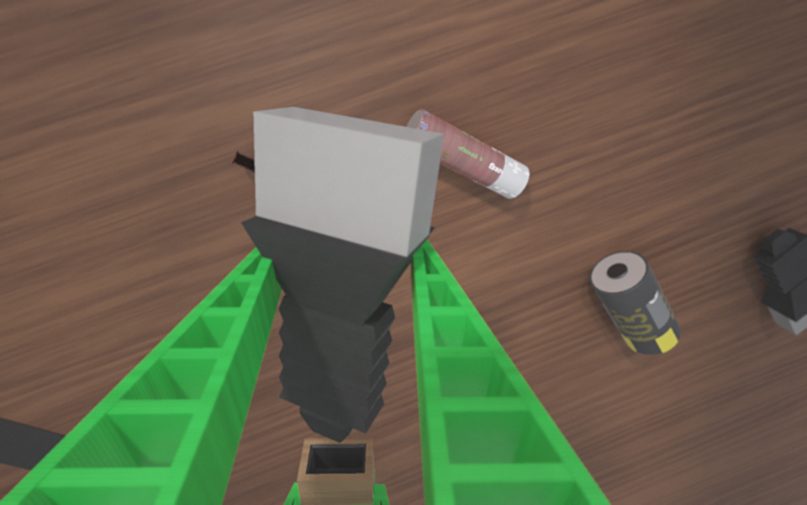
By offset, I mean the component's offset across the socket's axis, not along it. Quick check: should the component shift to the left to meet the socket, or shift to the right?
It should shift to the right.
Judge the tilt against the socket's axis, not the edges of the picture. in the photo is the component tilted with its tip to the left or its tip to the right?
left
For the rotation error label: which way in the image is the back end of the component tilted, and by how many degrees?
Right, 6.9°
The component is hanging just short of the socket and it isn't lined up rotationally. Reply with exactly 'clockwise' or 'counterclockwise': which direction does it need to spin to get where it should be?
counterclockwise
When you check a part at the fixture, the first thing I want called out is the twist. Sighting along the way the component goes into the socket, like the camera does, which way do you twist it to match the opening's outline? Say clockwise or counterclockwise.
counterclockwise
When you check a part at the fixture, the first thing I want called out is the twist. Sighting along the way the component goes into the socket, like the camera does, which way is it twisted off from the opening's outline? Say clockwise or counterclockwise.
clockwise
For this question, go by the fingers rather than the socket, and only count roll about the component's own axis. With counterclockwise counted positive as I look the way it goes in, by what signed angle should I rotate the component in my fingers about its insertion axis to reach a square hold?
23.3°
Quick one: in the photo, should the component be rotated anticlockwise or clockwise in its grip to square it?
It should be rotated anticlockwise in its grip.
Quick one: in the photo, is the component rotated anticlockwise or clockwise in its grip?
It's rotated clockwise in its grip.
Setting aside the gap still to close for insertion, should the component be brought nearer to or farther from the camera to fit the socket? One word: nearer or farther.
farther
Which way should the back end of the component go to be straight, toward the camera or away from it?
Toward the camera, by 5.0°.
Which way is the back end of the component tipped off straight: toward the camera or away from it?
The back end is tipped away from the camera.
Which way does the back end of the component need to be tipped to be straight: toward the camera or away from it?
The back end needs to be tipped toward the camera.
